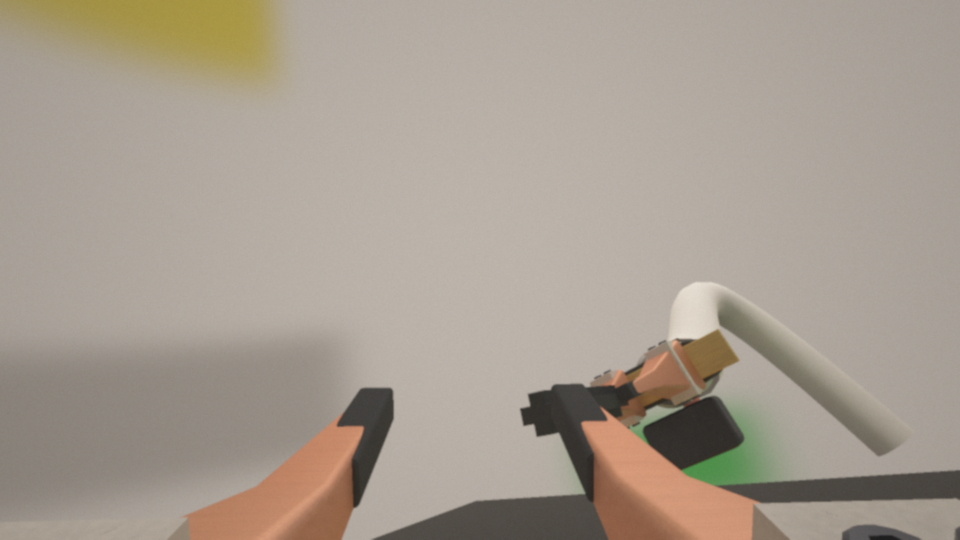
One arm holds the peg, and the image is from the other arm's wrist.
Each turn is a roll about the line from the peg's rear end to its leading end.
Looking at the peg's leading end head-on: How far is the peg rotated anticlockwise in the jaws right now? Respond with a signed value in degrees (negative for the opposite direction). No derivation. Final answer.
-14

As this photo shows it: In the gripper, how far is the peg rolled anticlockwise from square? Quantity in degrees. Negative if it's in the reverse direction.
-14

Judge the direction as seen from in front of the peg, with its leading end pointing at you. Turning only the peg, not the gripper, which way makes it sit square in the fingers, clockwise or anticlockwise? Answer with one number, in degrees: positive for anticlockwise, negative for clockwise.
14

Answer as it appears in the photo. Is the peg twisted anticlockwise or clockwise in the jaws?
clockwise
